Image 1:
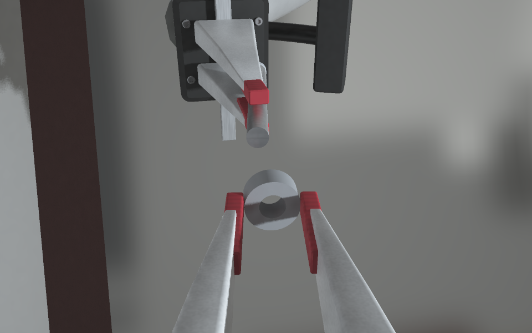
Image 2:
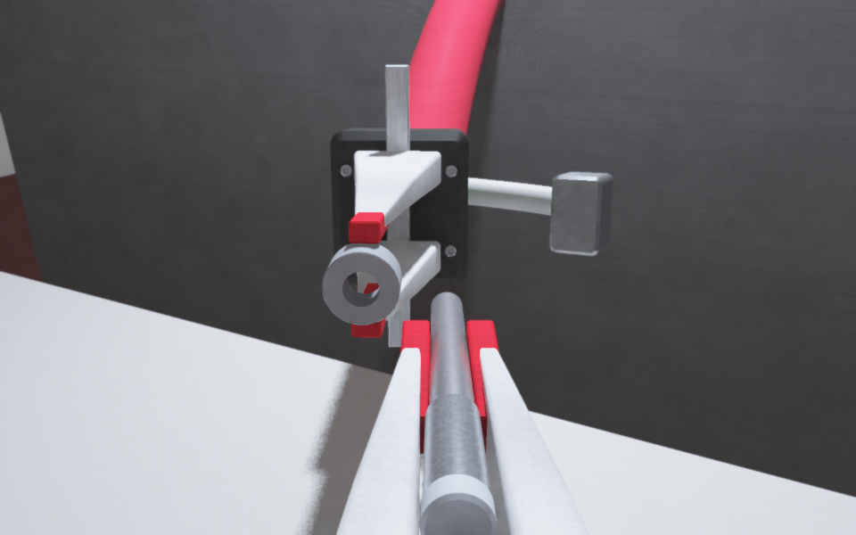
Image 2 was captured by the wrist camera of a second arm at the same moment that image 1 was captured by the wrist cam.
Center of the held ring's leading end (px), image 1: (269, 192)
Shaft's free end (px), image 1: (257, 137)
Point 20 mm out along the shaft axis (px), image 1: (257, 164)
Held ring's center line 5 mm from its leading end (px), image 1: (271, 200)
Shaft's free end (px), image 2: (446, 307)
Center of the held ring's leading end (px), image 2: (360, 289)
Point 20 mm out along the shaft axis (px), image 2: (445, 285)
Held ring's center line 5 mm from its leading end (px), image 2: (363, 282)
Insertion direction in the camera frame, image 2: [-0.01, 0.24, -0.97]
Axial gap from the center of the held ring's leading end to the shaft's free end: 0.9 mm
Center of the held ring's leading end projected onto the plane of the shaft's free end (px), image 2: (360, 290)
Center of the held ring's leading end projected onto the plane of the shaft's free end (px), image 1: (269, 191)
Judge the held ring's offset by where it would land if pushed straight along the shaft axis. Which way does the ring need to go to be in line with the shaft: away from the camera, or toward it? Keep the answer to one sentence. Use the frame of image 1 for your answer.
It needs to go toward the camera.
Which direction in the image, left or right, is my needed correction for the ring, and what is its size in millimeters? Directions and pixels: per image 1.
Left, 3.7 mm
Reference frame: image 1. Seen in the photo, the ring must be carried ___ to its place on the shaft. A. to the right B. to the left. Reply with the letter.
B
